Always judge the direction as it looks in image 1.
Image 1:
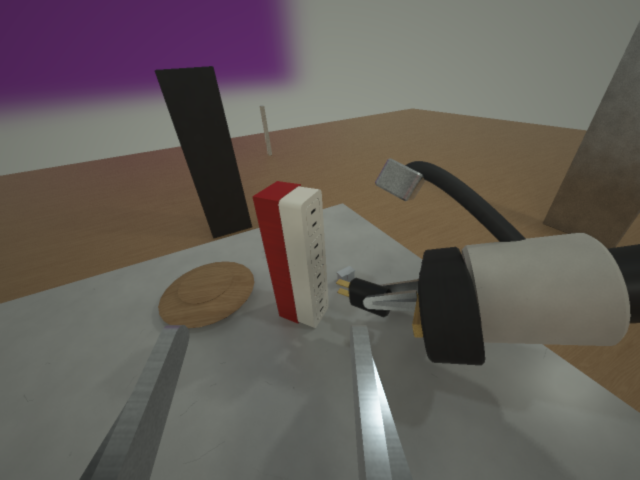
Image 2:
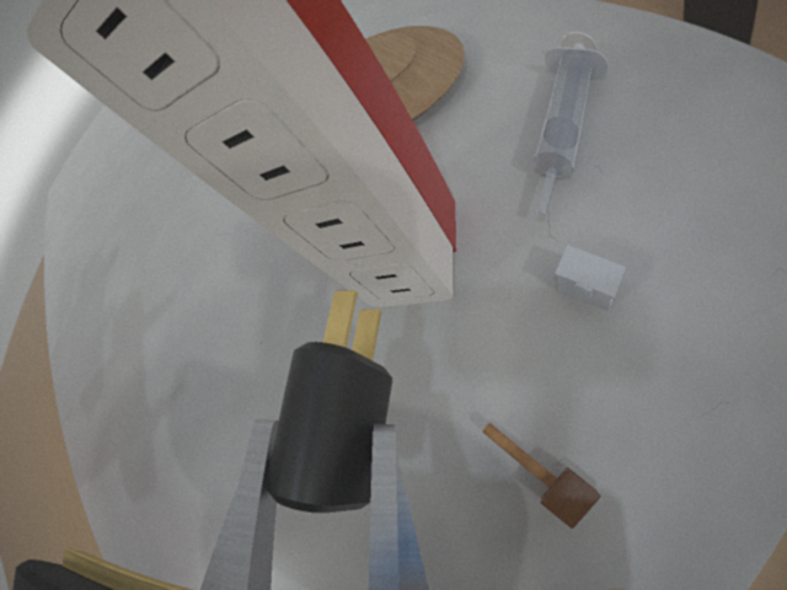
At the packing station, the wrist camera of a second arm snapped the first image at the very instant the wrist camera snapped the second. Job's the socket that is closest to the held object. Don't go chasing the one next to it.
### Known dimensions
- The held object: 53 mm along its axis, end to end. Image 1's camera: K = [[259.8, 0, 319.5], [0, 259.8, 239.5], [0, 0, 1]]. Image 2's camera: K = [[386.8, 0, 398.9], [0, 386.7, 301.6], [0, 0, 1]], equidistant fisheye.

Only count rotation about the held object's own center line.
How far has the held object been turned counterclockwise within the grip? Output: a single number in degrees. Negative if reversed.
26
